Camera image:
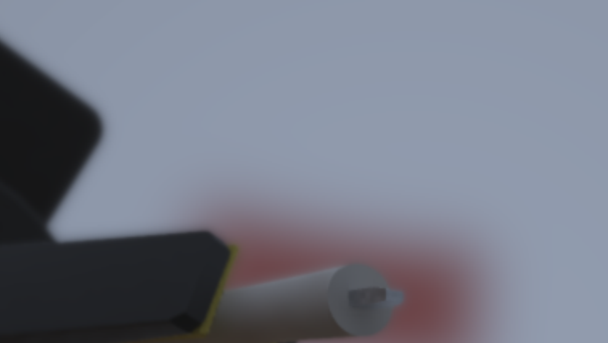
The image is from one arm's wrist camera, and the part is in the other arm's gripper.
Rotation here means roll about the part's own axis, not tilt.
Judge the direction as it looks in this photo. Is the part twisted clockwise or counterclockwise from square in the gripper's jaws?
counterclockwise
